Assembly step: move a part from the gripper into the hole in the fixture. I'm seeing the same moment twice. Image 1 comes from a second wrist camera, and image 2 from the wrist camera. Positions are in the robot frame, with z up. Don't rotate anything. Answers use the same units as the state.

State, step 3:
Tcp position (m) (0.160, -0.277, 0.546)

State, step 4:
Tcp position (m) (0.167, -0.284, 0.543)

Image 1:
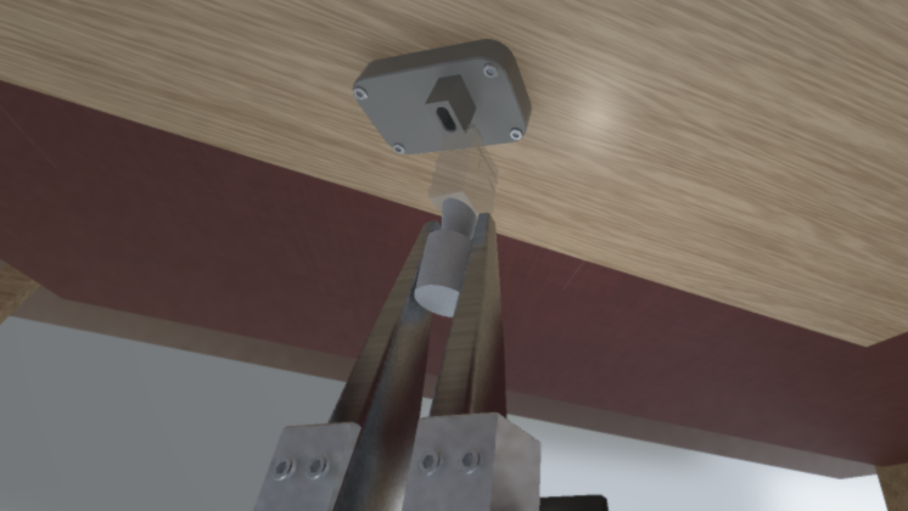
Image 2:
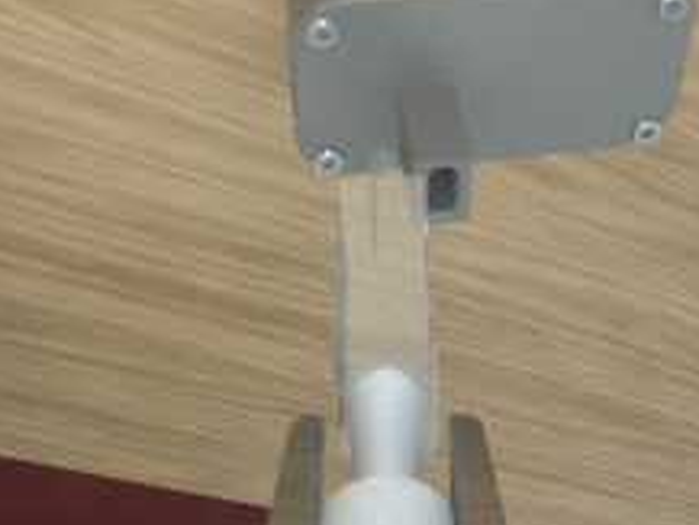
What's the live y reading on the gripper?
-0.284 m
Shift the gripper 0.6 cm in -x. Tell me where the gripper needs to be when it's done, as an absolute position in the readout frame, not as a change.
(0.161, -0.284, 0.543)
